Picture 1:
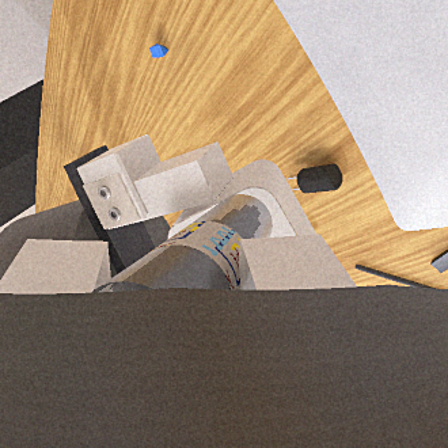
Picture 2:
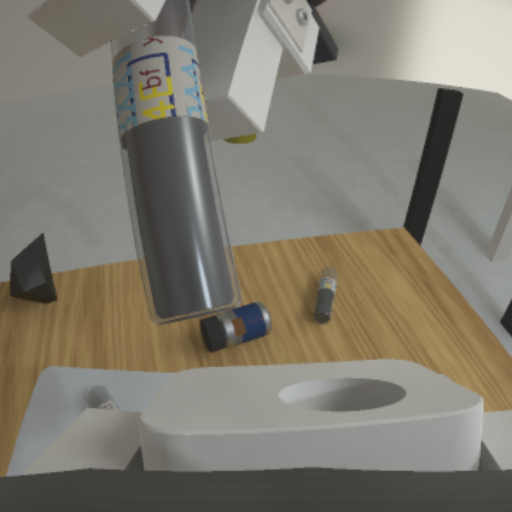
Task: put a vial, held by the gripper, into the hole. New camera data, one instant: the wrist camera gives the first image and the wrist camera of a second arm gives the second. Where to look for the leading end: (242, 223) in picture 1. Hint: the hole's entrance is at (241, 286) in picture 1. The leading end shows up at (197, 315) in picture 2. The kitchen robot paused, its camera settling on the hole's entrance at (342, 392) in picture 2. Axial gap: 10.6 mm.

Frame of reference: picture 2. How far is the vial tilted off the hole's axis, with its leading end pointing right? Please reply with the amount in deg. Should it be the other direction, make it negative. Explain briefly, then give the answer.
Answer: Leading end at (197, 315)
50 mm back along its center line: (153, 52)
If it were straight, that would be at (201, 43)
The difference has a component of 47.7 px left
At about 5.23 px/mm, that's 47.7 / 5.23 = 9.1 mm
Its rear end leans asin(9.1 / 50) = 10° that way, so its leading end points right
Answer: 10
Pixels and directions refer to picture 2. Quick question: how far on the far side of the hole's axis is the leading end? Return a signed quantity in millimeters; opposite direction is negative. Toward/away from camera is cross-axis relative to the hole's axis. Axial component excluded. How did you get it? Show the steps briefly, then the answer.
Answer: Picture 2: leading end at (197, 315), hole at (342, 392)
Picture 1: leading end at (242, 223), hole at (241, 286)
Let g be the gap along the axis, d the offset away from picture 2's camera, and s the offset to the right in picture 2
s ≈ -22.0 mm
In picture 2 it looks 12.7 mm out along the axis: 0.97 g + 0.26 d + 0.05 s = 12.7
In picture 1 it looks -3.5 mm across the axis (right is positive): 0.77 d + 0.64 s = -3.5
Solving: g = 10.5 mm, d = 13.7 mm
Answer: 13.7
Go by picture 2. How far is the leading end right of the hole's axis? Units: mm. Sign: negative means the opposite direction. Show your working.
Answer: Leading end at (197, 315), hole at (342, 392)
Gap along the axis ≈ 10.6 mm
Pushed straight in, it lands at (200, 377)
Its miss has a component of 141.0 px left
Scale that way ≈ 6.41 px/mm
Offset = 141.0 / 6.41 = 22.0 mm
Answer: -22.0
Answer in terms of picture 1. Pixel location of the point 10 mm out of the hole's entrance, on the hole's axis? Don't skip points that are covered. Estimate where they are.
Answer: (236, 304)
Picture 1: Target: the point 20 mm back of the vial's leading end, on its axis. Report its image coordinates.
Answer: (224, 244)
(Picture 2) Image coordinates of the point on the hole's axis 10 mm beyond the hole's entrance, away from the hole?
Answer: (341, 323)
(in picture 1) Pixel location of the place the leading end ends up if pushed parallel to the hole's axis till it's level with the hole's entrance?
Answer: (246, 209)
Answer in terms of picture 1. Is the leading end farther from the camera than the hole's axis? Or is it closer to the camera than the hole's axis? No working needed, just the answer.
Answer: closer
